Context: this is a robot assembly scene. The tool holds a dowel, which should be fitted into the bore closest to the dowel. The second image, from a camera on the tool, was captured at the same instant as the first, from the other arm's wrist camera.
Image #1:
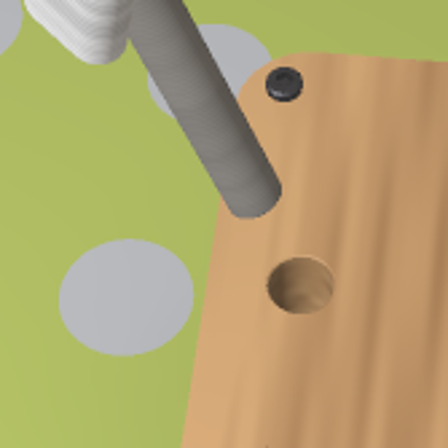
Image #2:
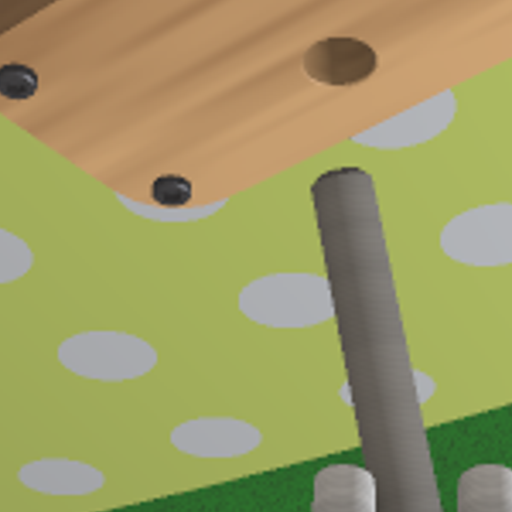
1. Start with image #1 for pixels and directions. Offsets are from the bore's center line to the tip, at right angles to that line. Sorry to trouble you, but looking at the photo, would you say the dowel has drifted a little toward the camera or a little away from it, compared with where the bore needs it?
away
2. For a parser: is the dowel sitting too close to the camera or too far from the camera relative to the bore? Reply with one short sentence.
It is too far from the camera.
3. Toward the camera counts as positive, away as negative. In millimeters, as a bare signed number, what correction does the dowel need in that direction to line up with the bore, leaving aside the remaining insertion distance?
5
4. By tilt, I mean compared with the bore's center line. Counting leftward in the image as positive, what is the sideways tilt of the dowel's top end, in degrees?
19°
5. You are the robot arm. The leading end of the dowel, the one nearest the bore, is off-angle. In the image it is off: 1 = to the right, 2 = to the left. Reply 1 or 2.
1
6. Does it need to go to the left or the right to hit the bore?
right
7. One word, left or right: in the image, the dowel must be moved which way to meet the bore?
right
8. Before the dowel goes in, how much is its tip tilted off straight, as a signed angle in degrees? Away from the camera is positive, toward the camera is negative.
-8°
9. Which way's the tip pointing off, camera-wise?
Toward the camera.
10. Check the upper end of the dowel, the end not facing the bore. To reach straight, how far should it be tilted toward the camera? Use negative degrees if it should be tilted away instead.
8°
